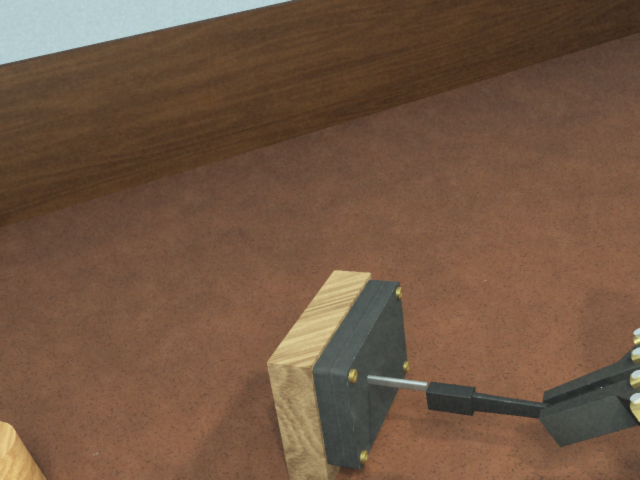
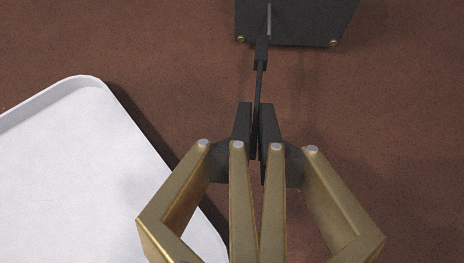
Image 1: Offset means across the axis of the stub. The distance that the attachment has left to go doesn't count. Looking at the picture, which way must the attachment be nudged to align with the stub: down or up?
Up
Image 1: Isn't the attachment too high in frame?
No
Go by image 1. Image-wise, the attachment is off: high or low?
Low
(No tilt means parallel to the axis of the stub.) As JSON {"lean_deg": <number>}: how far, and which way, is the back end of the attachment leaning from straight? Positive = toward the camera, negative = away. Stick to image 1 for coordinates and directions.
{"lean_deg": 3}
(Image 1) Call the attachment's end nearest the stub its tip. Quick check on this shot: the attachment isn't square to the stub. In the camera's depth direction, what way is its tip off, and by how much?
Away from the camera, 3°
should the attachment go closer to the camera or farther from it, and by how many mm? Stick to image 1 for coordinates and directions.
farther from the camera, 2.6 mm
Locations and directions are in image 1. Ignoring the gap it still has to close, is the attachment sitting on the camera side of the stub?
Yes
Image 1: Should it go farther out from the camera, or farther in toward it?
Farther out from the camera, 2.6 mm.
